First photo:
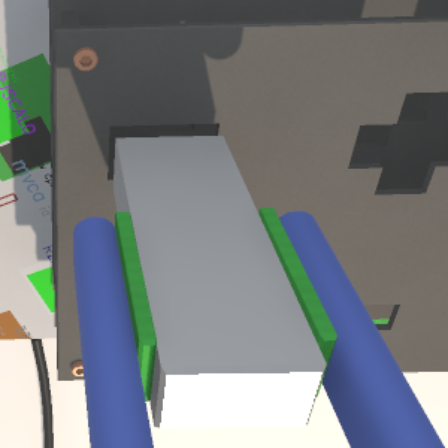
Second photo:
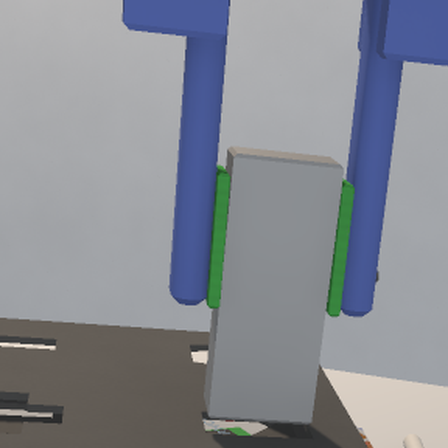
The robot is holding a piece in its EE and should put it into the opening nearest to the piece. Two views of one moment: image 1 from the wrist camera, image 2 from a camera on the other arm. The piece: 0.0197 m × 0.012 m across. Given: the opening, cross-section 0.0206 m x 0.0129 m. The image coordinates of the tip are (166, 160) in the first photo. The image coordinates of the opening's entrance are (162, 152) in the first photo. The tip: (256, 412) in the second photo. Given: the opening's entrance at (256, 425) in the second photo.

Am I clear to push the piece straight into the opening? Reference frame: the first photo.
Yes. It's lined up and straight, so push it straight in.
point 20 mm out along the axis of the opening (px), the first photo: (184, 224)
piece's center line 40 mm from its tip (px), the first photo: (219, 337)
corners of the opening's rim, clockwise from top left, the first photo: (109, 126), (219, 123), (211, 177), (107, 180)
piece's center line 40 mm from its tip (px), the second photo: (279, 206)
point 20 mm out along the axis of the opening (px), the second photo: (266, 325)
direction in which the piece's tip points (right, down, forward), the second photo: [-0.13, 0.94, 0.33]
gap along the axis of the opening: 3 mm
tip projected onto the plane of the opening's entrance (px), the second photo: (255, 425)
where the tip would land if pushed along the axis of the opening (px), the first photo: (163, 152)
